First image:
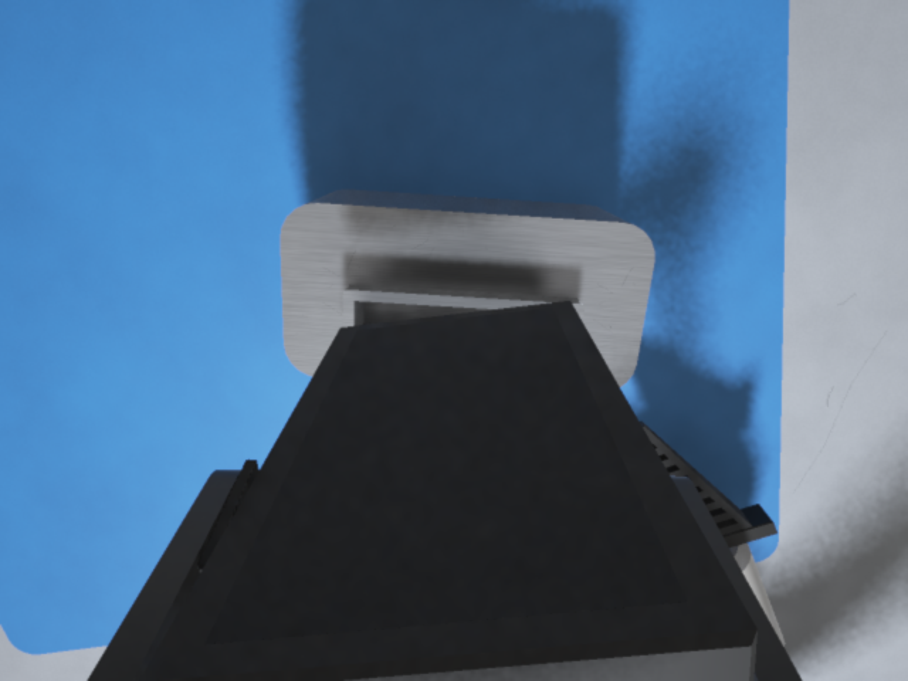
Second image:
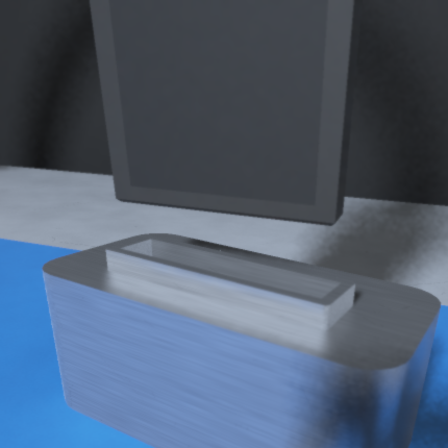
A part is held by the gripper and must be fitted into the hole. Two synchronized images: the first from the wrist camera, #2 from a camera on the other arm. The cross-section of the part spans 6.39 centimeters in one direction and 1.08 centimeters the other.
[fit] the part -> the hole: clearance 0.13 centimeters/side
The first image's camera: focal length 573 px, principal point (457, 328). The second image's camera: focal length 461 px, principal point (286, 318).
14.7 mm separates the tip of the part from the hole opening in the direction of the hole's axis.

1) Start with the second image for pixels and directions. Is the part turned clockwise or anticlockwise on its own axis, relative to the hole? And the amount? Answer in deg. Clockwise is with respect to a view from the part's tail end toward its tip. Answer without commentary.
11 degrees anticlockwise
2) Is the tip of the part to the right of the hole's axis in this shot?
yes
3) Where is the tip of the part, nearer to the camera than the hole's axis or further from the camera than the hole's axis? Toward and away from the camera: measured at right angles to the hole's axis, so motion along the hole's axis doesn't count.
further
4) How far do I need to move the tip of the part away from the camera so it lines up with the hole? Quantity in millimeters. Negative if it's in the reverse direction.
-4.5
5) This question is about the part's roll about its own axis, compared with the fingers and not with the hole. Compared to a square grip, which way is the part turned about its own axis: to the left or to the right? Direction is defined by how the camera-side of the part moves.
right
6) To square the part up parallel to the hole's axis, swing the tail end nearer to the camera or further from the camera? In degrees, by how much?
2 degrees further
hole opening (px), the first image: (462, 328)
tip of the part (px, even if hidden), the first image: (456, 331)
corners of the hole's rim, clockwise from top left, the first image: (353, 300), (572, 314), (567, 355), (353, 342)
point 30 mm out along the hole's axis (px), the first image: (463, 365)
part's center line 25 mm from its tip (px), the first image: (455, 368)
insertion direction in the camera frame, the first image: [0.00, -0.32, 0.95]
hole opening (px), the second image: (224, 264)
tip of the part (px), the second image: (226, 209)
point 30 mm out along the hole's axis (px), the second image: (224, 153)
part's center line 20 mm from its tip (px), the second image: (224, 133)
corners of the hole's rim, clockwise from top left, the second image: (119, 248), (151, 238), (341, 282), (321, 298)
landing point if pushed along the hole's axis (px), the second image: (226, 259)
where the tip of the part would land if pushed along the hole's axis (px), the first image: (456, 315)
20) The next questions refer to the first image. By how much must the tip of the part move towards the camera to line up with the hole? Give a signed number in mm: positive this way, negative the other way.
-4.2
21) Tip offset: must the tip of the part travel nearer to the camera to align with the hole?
no
